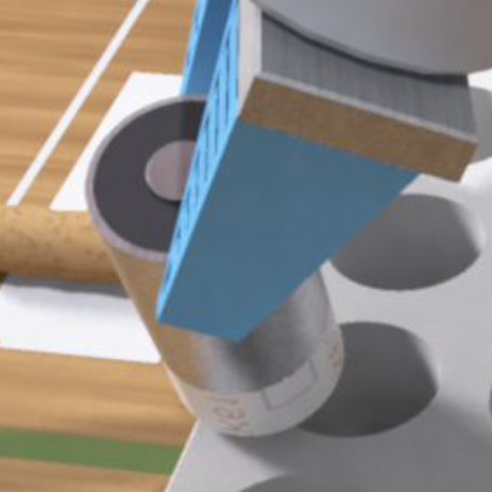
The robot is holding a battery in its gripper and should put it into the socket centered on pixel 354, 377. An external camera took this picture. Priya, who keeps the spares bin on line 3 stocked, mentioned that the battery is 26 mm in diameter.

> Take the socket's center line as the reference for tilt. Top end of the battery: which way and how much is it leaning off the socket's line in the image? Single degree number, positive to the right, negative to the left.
-5.9°
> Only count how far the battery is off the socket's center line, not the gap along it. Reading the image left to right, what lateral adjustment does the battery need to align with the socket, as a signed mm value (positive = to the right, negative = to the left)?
+14.0 mm
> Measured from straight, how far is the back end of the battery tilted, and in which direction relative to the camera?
19.4°, toward the camera
